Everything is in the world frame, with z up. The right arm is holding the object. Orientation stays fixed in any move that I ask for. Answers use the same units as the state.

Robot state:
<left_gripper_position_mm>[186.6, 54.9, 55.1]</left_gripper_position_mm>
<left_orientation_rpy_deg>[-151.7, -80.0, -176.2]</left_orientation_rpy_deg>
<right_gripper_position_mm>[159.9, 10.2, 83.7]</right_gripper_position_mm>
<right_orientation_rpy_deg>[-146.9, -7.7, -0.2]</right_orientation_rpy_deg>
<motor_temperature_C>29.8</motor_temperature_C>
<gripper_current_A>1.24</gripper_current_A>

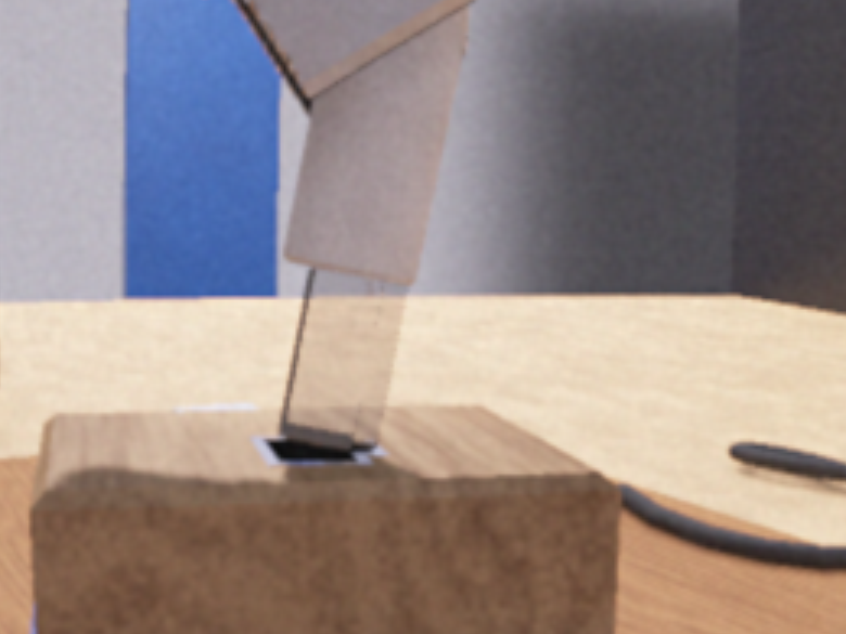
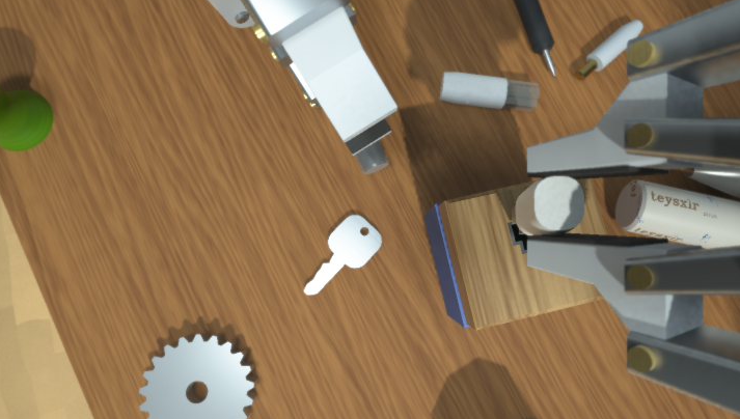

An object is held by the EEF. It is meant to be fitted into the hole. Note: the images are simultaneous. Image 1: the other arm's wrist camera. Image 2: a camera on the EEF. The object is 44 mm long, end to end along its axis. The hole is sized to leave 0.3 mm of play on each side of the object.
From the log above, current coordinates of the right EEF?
[159.9, 10.2, 83.7]
